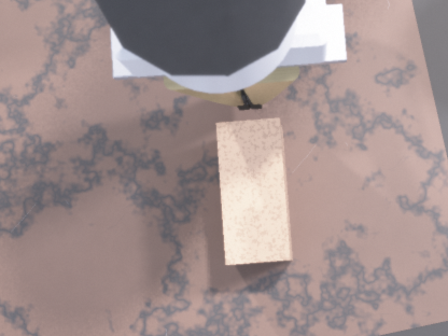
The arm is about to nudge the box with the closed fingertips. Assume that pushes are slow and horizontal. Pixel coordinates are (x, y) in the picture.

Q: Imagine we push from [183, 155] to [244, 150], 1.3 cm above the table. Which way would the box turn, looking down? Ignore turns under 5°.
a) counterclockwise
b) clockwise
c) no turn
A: b

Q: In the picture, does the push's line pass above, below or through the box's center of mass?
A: Above it

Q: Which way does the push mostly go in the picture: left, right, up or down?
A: right
